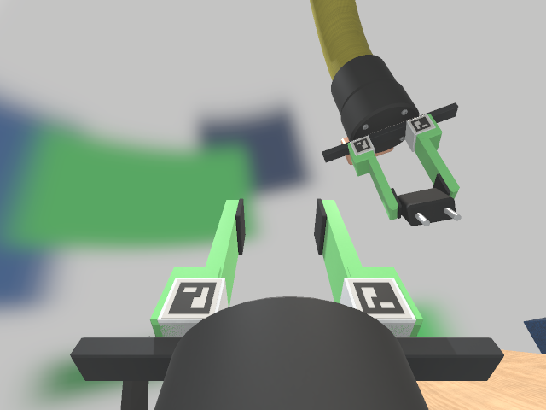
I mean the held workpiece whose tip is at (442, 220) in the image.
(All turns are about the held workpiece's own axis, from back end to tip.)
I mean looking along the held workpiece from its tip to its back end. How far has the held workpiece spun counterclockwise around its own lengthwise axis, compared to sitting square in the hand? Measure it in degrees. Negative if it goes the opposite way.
-6

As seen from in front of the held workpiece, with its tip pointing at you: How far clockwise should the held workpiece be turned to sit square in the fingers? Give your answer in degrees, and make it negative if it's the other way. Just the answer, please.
-6

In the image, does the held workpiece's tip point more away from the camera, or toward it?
toward

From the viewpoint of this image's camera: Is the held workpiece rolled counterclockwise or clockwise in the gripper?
clockwise
